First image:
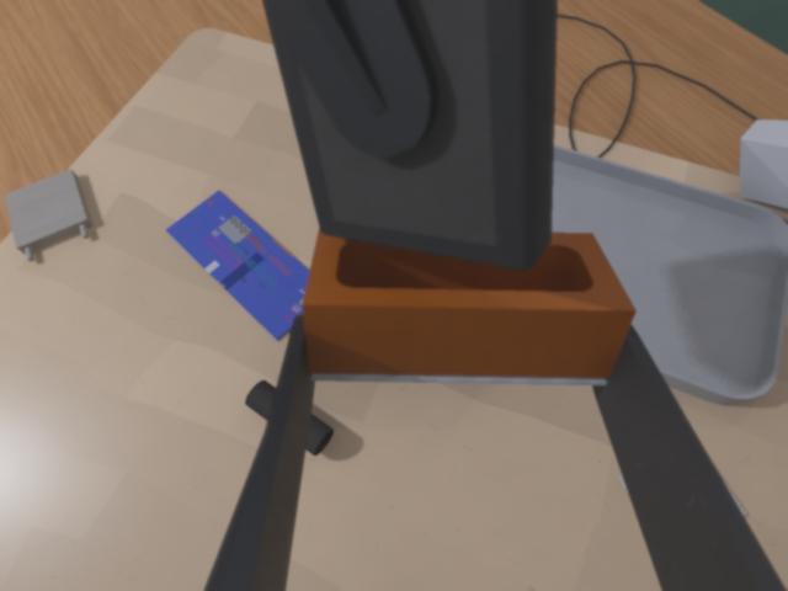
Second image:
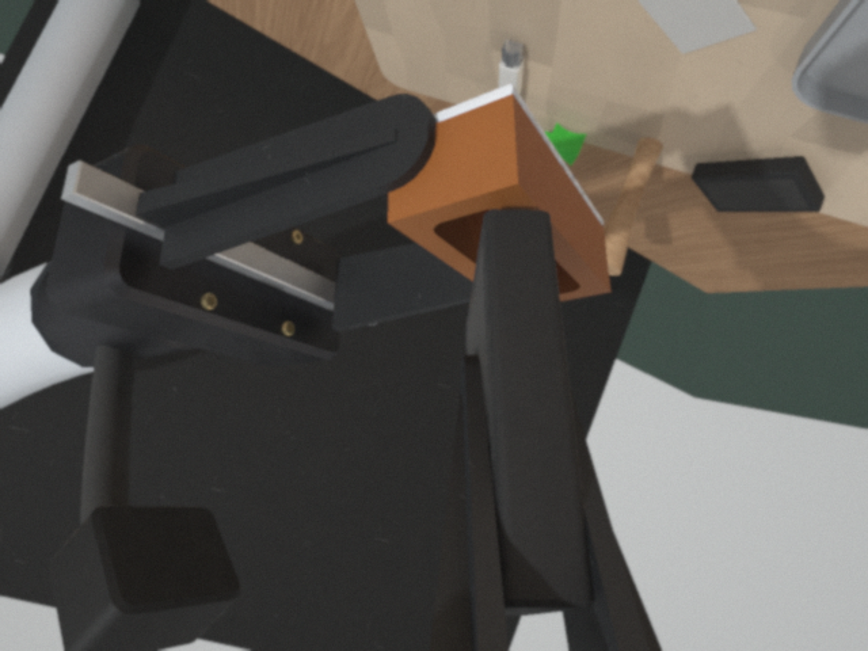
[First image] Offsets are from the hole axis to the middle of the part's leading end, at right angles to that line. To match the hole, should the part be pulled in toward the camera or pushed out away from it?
Pushed out
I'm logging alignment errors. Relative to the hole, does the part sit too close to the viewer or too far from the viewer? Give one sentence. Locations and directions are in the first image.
It sits too close to the viewer.
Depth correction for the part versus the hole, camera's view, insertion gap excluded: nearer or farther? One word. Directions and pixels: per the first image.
farther
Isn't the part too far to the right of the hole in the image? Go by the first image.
No
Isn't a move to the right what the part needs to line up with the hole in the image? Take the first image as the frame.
Yes
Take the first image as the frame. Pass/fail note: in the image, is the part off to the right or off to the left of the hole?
Off to the left
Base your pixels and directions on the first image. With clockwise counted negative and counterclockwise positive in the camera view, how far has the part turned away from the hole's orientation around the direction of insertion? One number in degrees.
-32°
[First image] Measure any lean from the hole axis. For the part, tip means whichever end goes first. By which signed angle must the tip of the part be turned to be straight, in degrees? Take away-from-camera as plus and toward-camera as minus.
+4°
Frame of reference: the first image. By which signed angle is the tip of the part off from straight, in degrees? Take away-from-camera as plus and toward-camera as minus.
-4°
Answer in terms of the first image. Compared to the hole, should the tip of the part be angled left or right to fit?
Left.
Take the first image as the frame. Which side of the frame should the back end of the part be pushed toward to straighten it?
Right
